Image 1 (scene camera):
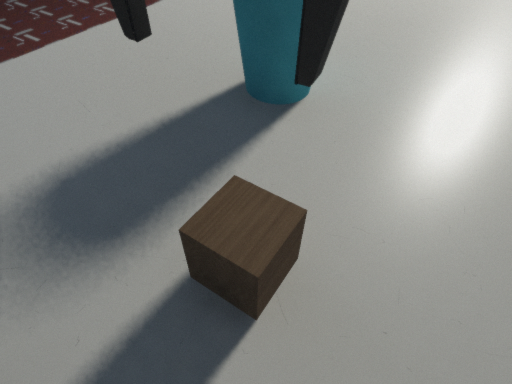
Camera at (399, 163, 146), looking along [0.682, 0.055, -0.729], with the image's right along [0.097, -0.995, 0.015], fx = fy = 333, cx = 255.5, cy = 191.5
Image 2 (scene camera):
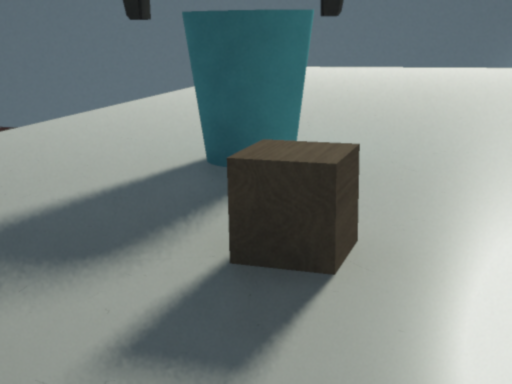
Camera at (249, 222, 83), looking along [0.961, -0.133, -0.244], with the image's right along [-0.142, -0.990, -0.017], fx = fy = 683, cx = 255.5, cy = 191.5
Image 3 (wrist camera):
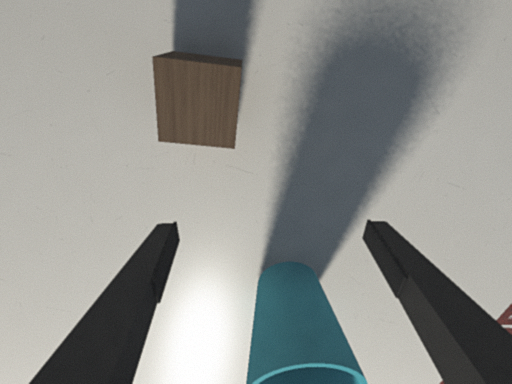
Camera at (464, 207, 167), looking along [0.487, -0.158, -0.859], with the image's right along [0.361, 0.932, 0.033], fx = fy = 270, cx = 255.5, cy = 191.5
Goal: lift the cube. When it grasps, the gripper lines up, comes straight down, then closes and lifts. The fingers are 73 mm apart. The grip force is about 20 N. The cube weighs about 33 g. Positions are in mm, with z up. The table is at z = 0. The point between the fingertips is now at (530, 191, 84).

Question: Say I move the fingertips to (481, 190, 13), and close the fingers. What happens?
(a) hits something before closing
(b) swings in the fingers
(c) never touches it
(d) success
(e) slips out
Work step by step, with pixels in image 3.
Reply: Open fingertips: (159, 78) and (297, 79)
Their height above the table: 13 mm
Way in: clear.
The fingers overlap it by 25 mm from their tips.
Width at the pads: 39 mm
Once gripped, the pads press on it about 10° from head-on.
Weight: about 33 g
Center of mass: (202, 98), 9 mm horizontally from the middle of where it's gripped
The pads can hold that.
Answer: d

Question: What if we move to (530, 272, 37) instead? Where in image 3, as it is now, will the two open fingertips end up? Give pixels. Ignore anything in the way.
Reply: (344, 119) and (488, 120)

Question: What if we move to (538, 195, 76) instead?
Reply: (199, 227) and (368, 226)
